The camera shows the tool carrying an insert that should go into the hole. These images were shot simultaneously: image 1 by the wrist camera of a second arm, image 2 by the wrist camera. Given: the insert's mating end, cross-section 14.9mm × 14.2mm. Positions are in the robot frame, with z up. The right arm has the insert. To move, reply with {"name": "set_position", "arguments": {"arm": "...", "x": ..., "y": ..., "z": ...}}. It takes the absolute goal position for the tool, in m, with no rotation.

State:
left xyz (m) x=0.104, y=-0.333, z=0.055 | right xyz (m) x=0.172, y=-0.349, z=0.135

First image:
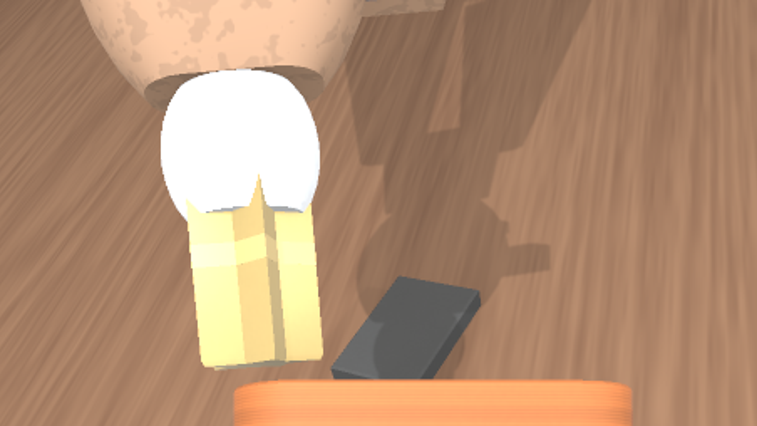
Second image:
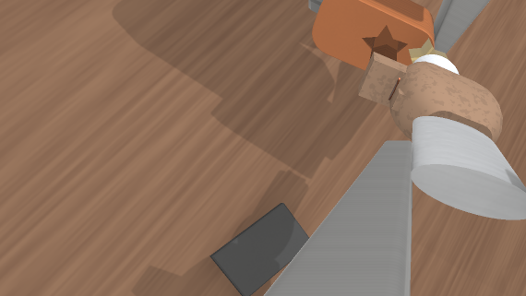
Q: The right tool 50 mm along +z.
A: {"name": "set_position", "arguments": {"arm": "right", "x": 0.172, "y": -0.349, "z": 0.185}}
